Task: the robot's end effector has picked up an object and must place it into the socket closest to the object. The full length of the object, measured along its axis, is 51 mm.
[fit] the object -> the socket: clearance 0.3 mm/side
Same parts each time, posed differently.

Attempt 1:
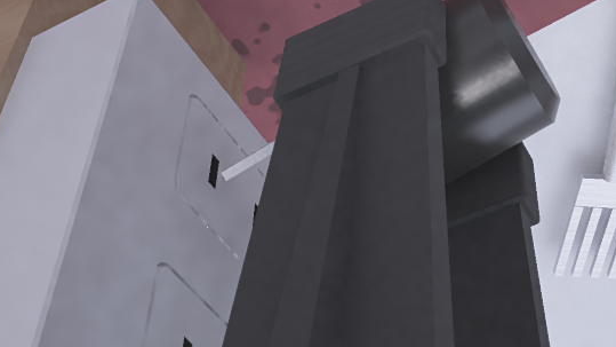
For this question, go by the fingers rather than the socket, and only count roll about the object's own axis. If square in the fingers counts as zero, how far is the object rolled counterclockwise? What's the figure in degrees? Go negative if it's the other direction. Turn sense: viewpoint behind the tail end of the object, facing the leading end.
-27

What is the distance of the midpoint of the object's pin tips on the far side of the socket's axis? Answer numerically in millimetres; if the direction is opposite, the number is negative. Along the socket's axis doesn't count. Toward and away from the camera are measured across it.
-4.1

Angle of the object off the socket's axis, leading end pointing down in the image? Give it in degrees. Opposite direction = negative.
7

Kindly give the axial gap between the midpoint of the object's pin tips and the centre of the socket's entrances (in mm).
3.1 mm

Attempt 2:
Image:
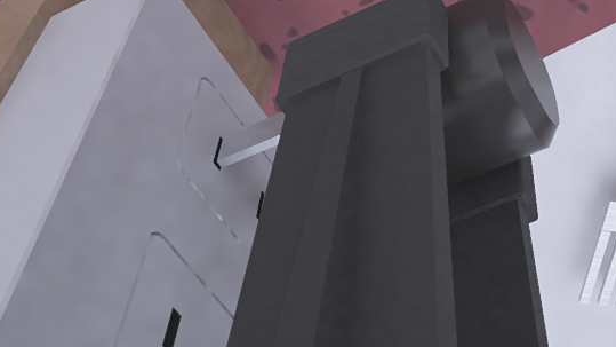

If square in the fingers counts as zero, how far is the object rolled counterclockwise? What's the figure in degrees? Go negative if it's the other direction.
0

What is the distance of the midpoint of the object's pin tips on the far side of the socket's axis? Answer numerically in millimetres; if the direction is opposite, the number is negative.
0.0

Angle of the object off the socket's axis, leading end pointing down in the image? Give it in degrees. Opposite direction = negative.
0

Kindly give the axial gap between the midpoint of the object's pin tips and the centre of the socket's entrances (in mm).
0.1 mm

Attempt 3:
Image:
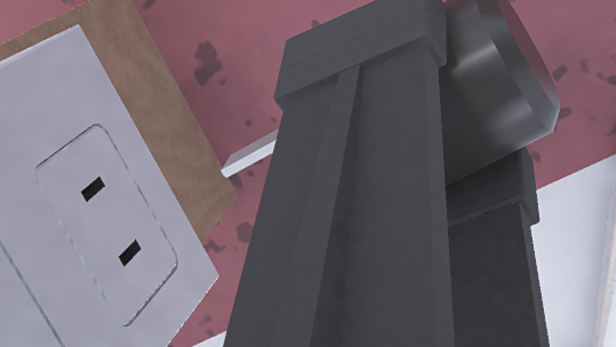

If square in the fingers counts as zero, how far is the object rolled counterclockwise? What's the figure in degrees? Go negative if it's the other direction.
-16

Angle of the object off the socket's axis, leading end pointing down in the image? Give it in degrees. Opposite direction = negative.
6

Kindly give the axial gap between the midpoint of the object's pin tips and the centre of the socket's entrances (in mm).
25.6 mm

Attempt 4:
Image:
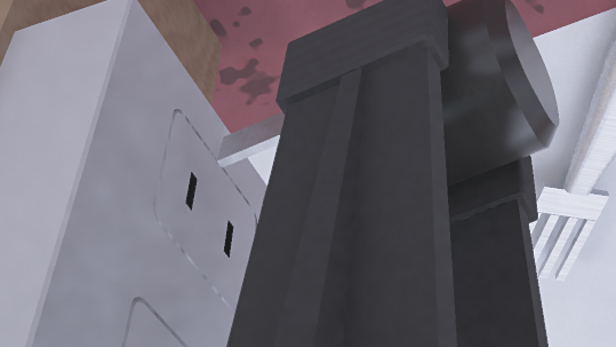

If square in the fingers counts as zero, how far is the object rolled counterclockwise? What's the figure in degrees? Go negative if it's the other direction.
0

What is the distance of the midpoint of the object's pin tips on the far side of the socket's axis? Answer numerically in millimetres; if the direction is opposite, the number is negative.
1.1

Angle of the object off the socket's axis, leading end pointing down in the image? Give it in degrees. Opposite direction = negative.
6

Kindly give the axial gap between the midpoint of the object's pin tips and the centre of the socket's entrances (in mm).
6.5 mm

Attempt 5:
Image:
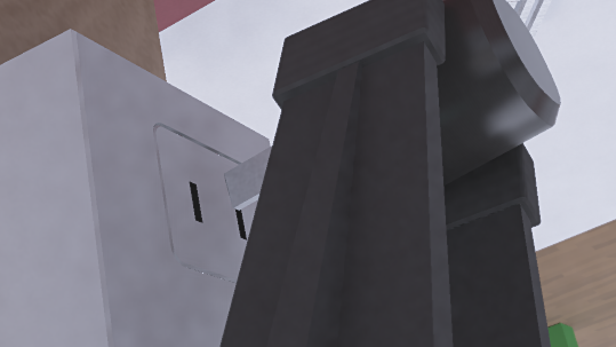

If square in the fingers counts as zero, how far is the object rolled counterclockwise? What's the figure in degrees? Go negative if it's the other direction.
31

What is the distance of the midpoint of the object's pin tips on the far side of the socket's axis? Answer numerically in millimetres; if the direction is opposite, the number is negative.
1.6

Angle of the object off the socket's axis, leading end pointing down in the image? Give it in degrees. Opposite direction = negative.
6

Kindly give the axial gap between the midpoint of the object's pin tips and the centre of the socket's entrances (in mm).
5.5 mm
